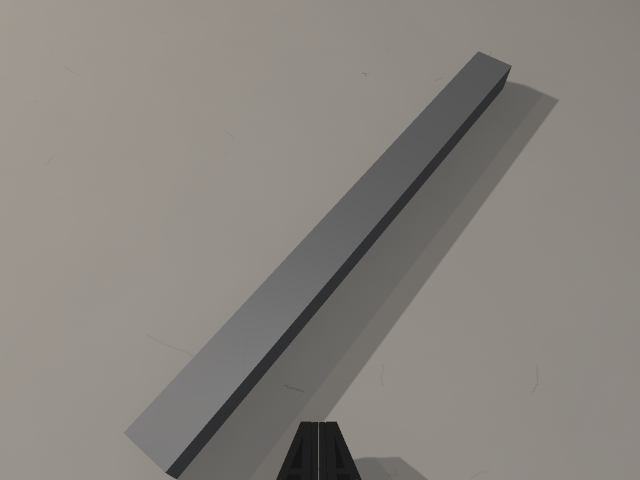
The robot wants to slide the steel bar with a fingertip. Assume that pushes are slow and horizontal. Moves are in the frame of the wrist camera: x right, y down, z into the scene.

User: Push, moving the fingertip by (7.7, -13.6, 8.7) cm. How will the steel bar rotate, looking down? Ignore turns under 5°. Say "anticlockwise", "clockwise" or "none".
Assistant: none

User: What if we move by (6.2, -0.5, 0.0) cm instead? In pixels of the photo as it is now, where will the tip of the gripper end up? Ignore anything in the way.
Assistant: (493, 428)

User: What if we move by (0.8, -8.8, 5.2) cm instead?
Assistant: (335, 203)
